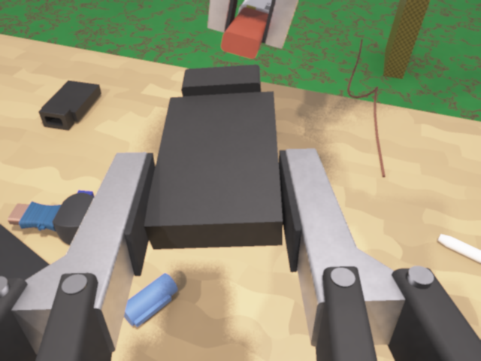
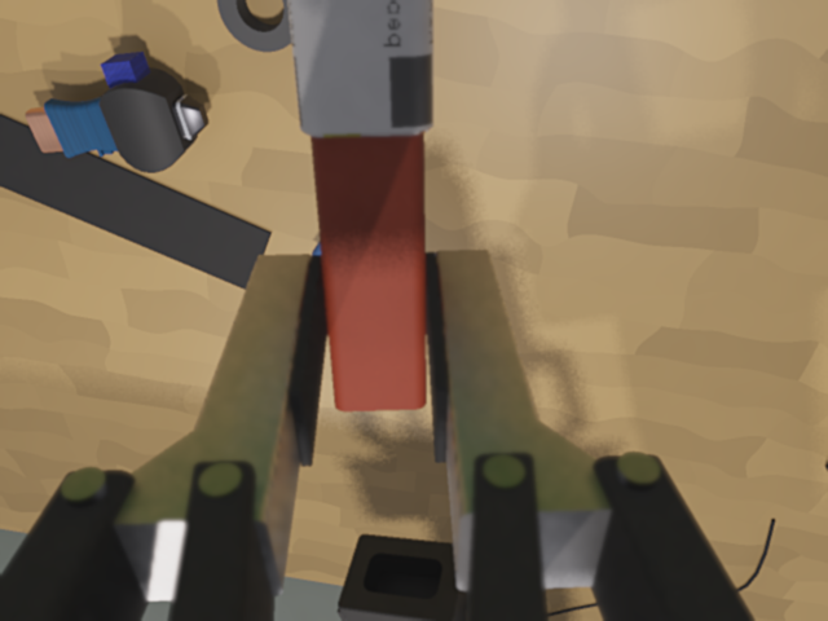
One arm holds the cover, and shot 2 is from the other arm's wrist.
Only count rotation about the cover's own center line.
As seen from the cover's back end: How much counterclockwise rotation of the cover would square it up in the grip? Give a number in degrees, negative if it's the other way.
-4
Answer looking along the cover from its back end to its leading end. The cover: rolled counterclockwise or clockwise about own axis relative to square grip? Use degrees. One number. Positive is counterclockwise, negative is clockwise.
+4
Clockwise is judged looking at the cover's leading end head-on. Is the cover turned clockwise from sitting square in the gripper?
yes
